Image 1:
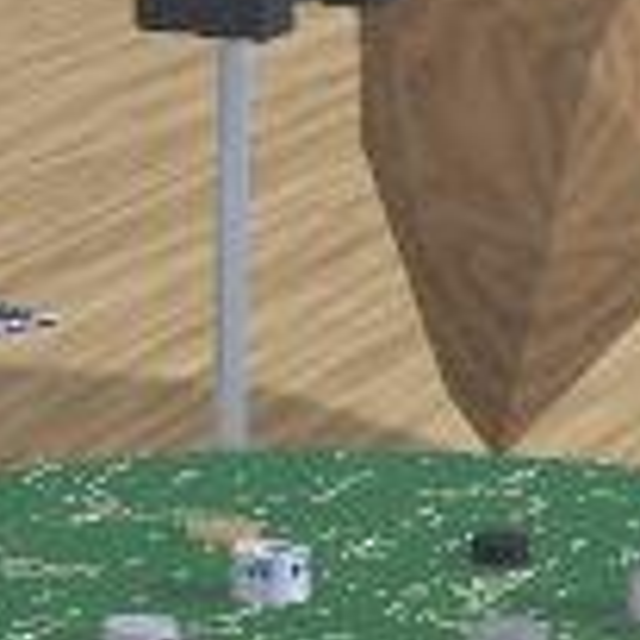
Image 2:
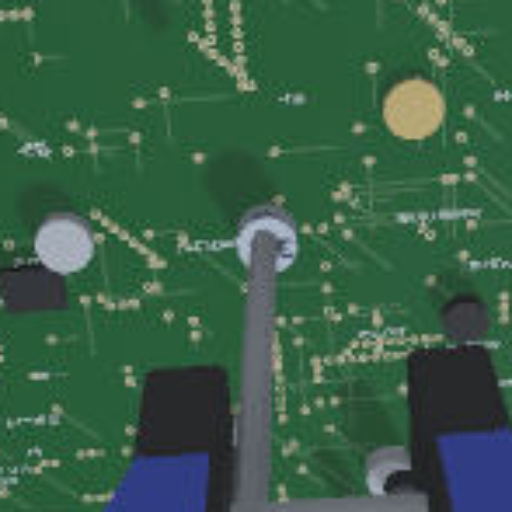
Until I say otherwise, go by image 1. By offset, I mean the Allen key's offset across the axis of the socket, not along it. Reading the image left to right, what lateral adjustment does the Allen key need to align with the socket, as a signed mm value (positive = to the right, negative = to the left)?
+4.5 mm
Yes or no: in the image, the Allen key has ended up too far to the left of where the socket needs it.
Yes
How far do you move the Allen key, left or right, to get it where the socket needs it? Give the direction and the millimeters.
4.5 mm right
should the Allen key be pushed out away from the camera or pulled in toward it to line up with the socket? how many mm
pulled in toward the camera, 2.1 mm
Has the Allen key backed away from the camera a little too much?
Yes
